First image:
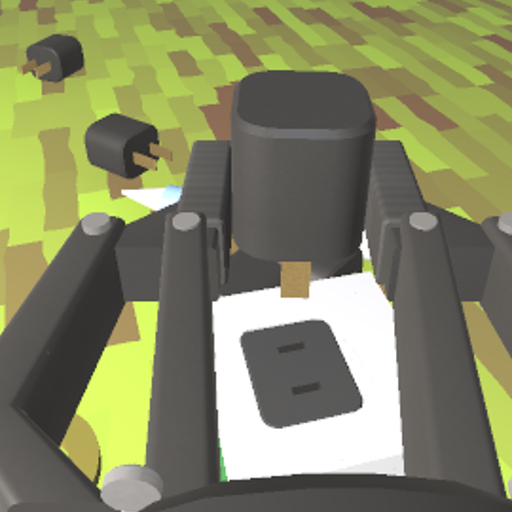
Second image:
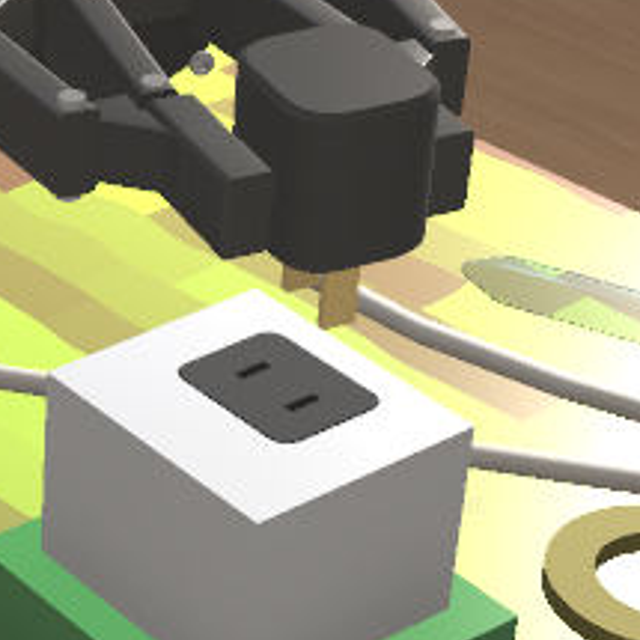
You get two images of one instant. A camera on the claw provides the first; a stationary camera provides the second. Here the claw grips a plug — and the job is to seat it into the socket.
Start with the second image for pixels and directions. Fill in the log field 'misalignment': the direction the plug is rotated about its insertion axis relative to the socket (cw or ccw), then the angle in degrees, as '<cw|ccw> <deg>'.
cw 14
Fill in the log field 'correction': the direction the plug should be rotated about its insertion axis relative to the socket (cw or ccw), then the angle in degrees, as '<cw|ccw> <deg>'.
ccw 14
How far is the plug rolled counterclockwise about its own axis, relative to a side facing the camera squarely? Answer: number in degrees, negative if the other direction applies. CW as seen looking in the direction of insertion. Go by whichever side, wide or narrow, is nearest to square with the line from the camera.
31
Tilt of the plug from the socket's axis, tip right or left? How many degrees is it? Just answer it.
1° right
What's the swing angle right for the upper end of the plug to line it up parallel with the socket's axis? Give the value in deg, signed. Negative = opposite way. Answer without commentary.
1
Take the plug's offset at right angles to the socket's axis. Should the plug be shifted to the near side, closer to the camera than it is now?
No
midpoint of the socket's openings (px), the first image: (298, 367)
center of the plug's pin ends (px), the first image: (293, 278)
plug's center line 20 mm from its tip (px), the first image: (297, 206)
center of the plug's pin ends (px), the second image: (317, 306)
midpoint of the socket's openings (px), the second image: (277, 386)
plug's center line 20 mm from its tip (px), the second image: (326, 204)
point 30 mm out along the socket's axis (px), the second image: (290, 238)
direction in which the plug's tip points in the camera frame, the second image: [0.05, 0.82, 0.57]
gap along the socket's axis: 20.9 mm
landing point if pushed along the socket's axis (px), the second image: (307, 409)
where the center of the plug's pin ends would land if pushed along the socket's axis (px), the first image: (292, 341)
